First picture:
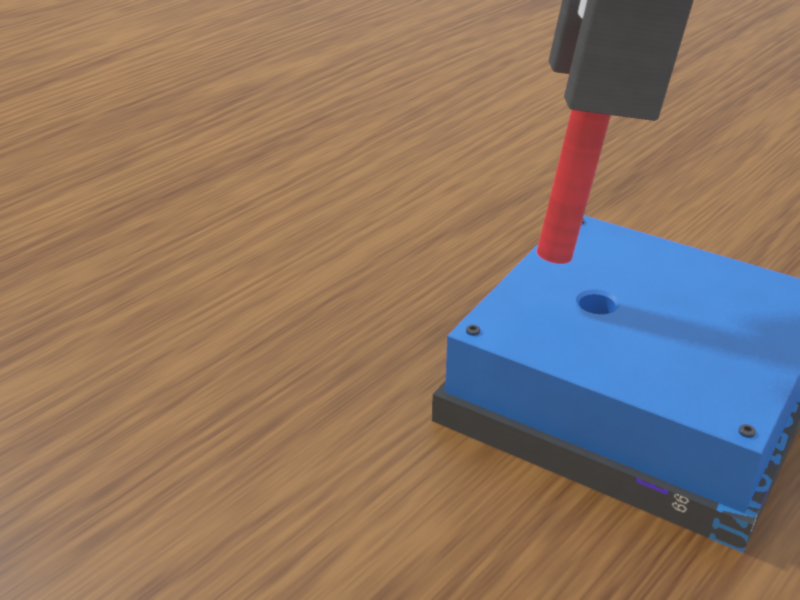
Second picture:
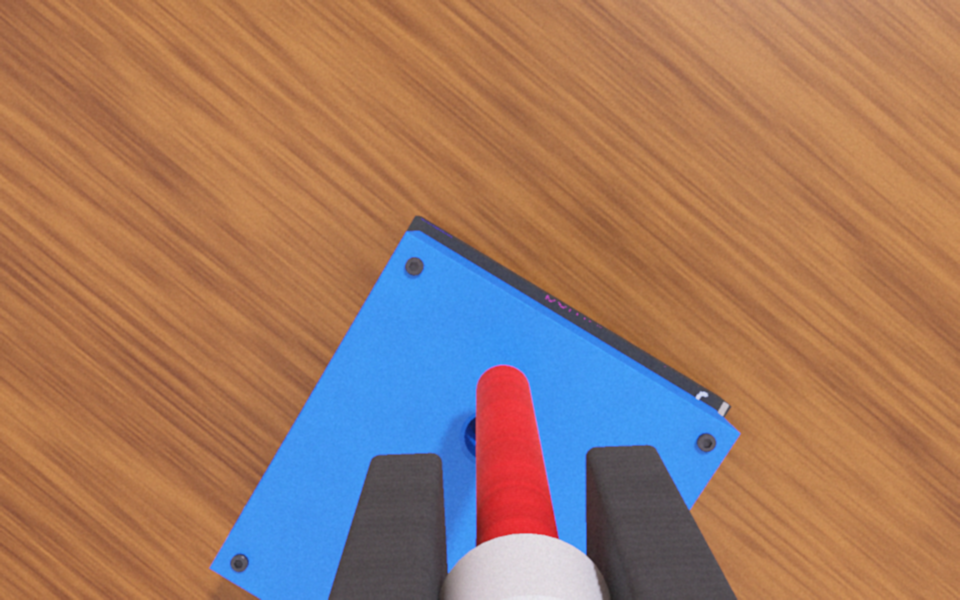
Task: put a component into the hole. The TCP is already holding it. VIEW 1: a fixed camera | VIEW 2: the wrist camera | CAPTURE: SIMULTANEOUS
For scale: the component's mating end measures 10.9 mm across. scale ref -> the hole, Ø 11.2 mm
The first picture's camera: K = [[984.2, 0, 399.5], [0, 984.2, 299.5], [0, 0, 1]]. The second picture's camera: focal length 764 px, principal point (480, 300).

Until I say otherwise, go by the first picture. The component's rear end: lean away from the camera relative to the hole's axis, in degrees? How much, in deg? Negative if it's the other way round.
5
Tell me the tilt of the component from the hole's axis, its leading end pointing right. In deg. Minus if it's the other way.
-7
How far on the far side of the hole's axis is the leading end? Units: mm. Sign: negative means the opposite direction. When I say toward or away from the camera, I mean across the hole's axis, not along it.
1
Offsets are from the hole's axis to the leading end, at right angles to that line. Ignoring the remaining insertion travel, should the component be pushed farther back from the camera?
No.
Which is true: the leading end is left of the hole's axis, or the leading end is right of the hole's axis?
left
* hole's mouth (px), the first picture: (597, 301)
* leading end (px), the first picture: (554, 254)
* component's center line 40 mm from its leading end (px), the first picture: (586, 130)
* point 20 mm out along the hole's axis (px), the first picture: (605, 245)
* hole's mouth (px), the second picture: (488, 438)
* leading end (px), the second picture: (502, 390)
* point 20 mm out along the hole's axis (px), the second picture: (484, 466)
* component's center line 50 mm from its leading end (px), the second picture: (514, 516)
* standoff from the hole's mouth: 14 mm
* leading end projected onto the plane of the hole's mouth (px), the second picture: (504, 376)
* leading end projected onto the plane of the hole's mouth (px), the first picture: (550, 294)
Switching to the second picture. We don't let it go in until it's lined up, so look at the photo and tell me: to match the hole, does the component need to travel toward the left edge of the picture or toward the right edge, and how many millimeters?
Toward the left edge, 3 mm
